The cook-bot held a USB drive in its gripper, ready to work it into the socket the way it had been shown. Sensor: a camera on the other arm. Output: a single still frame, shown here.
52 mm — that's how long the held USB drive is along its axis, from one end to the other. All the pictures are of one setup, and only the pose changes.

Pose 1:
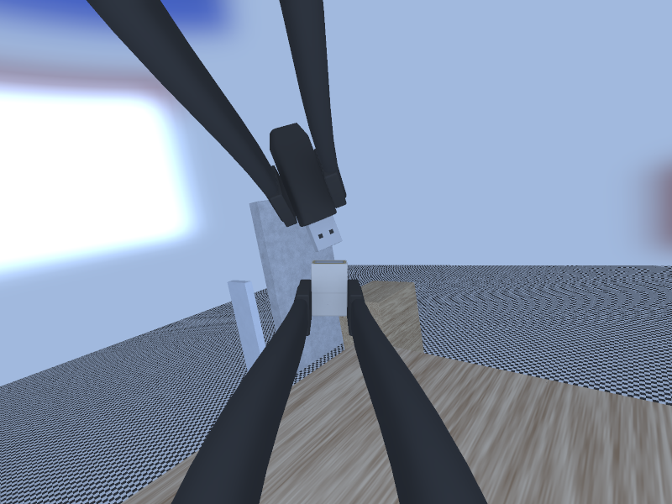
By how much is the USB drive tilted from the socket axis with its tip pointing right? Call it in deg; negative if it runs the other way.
21
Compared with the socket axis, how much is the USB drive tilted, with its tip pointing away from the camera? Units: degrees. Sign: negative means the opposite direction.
-1
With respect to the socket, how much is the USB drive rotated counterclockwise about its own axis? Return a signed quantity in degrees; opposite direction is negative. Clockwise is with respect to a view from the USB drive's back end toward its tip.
24
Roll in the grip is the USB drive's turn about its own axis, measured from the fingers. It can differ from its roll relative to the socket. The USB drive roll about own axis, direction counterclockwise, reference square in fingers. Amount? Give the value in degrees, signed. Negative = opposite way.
24
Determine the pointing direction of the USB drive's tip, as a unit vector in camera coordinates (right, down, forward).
[0.36, 0.92, 0.15]
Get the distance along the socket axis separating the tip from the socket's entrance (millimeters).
7.6 mm

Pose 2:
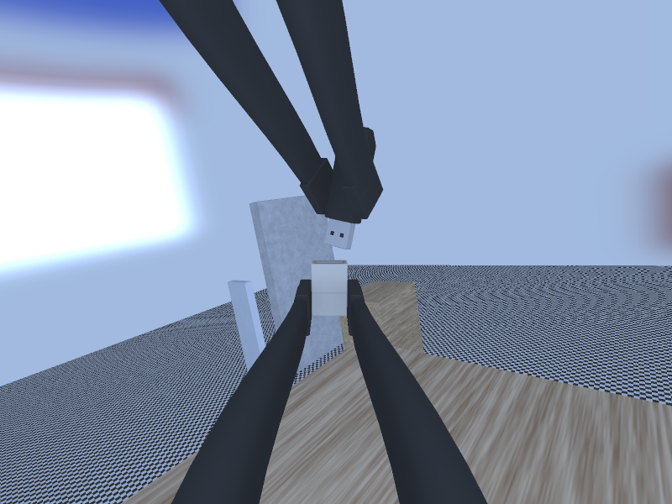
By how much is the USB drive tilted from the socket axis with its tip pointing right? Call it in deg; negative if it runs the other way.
-10
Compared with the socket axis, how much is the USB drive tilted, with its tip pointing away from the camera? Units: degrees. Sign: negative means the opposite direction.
-1
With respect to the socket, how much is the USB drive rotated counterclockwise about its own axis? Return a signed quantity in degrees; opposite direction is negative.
-36
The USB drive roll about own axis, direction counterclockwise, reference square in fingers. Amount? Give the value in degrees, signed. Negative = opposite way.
0
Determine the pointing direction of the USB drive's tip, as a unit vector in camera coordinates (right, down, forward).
[-0.18, 0.97, 0.16]
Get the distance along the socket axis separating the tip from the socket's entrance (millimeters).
6.3 mm
